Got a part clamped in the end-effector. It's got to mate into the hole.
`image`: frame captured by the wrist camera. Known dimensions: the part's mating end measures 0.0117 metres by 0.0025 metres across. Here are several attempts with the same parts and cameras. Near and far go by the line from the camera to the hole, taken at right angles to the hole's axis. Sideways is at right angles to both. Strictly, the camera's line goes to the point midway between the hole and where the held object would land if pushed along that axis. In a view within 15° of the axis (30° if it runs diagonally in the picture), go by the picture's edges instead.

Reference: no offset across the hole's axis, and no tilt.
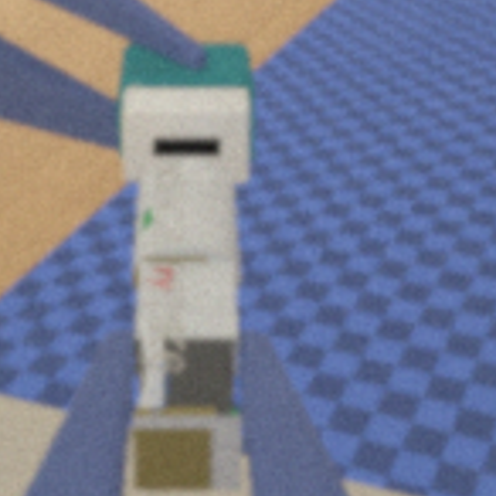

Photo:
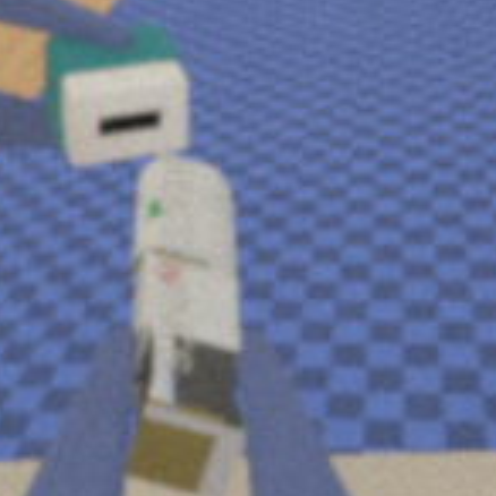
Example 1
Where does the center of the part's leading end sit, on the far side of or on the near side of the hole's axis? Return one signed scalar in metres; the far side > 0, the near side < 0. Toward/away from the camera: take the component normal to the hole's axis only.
0.003

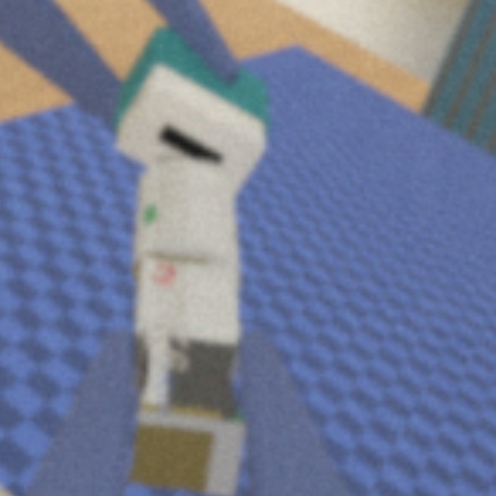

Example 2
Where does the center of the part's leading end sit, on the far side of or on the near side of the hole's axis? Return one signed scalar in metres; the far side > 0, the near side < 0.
0.002

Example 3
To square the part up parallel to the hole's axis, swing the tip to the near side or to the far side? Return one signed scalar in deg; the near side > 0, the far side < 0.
-3

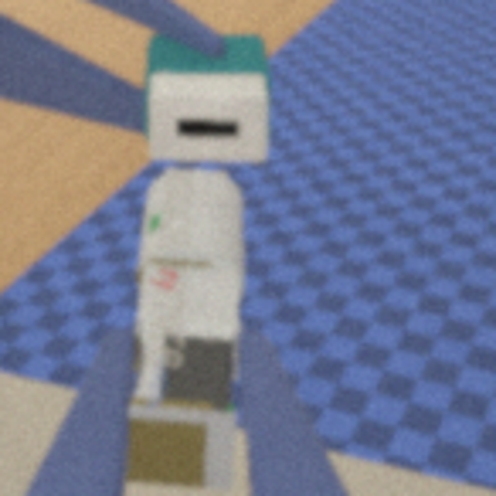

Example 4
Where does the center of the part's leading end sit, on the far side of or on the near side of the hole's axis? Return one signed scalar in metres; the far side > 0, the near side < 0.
-0.004

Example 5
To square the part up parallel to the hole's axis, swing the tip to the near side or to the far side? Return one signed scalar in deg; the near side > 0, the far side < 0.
3

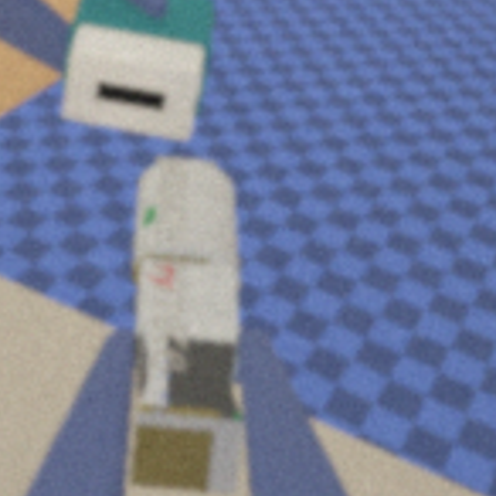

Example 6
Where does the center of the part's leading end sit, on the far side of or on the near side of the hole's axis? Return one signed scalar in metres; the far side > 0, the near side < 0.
0.012

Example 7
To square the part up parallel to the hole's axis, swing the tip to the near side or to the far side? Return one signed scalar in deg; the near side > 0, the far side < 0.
7

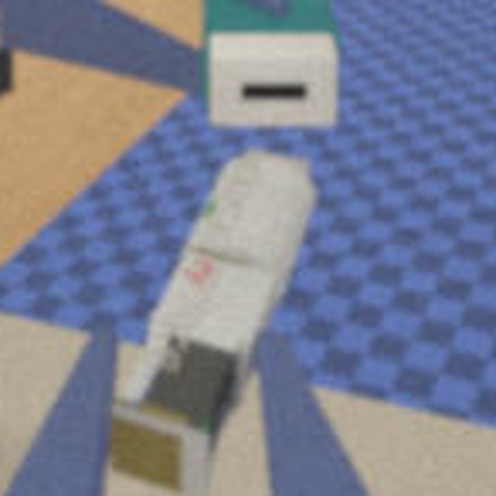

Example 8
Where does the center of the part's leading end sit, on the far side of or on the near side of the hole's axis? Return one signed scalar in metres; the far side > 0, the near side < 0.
0.006
